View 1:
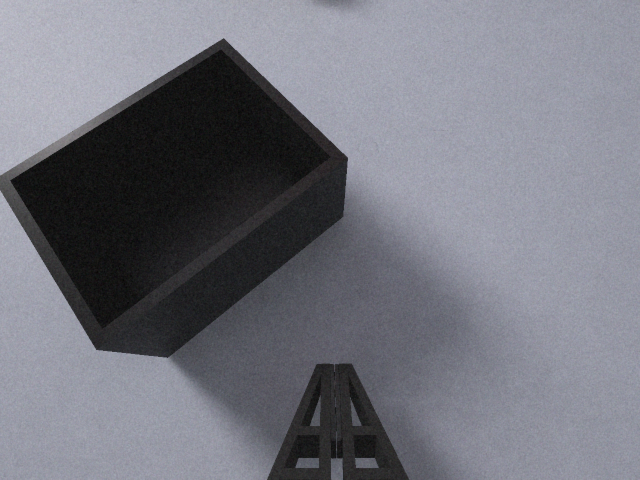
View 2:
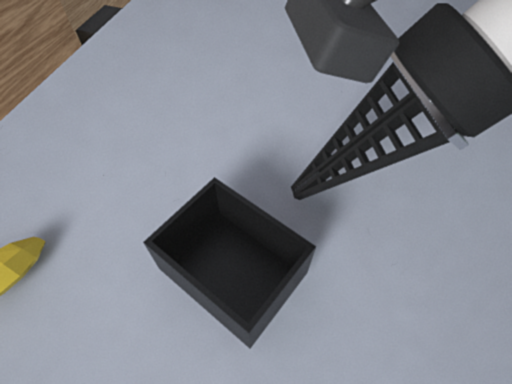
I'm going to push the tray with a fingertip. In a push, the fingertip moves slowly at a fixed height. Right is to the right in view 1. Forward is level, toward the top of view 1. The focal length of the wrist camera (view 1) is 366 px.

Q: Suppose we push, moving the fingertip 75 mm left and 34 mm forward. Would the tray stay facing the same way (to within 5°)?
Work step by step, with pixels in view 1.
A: The push goes from [334, 372] to [140, 278].
In view 1, it goes mostly left.
The center of mass is at [199, 206]. Projected to the push's height, it's at [203, 211].
The push's line passes below the center of mass.
Pushing left, below the center of mass, turns it clockwise.
Answer: No.
